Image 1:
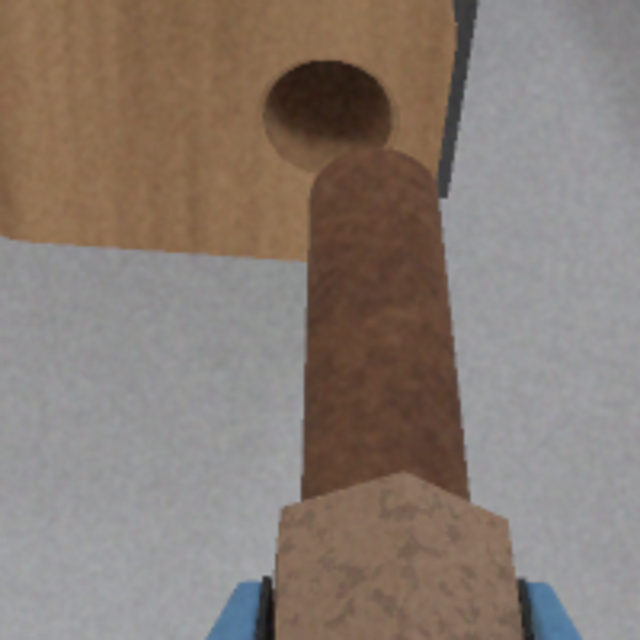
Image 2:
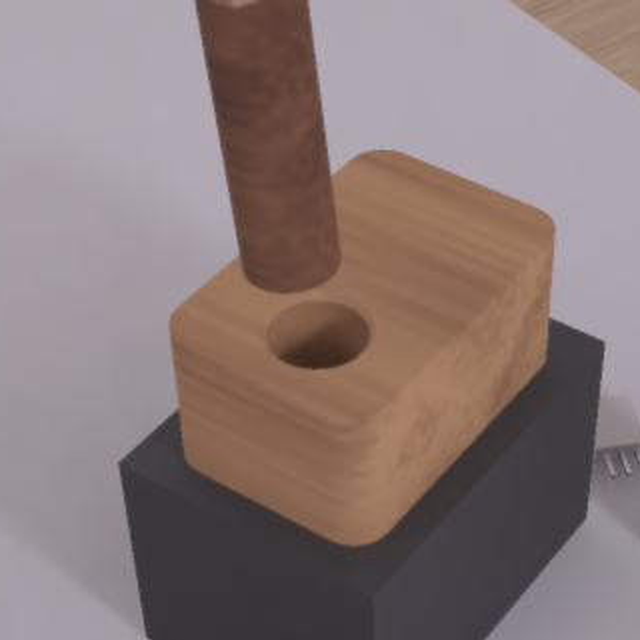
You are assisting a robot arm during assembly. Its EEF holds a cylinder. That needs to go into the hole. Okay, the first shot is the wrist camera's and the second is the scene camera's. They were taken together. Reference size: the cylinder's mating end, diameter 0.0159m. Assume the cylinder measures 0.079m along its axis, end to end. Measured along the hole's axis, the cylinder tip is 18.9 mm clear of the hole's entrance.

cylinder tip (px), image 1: (374, 201)
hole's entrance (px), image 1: (327, 122)
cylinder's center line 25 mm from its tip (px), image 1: (379, 344)
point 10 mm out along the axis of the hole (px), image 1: (326, 161)
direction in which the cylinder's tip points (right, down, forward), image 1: [-0.03, -0.68, 0.73]
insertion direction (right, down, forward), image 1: [-0.02, -0.62, 0.78]
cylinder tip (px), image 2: (291, 262)
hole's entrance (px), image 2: (317, 330)
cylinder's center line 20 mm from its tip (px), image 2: (275, 156)
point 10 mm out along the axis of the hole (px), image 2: (315, 284)
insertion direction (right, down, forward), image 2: [0.00, 0.69, 0.72]
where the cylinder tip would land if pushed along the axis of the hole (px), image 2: (296, 350)
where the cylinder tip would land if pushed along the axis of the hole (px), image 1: (373, 125)

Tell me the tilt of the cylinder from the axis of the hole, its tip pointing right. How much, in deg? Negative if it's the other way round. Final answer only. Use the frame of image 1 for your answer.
-1

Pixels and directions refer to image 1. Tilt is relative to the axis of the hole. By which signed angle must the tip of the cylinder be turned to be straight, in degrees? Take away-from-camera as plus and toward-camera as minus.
+5°

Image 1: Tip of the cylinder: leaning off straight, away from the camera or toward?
Toward
